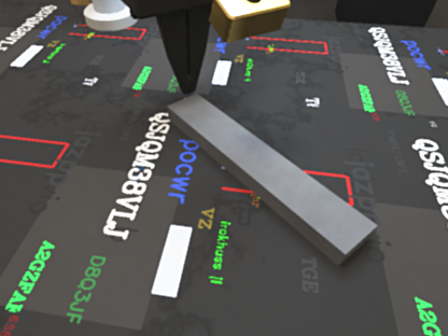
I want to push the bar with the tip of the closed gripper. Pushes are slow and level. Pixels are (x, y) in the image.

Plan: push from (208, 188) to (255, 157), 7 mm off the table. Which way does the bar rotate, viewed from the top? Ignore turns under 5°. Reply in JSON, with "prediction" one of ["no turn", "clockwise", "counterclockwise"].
{"prediction": "clockwise"}
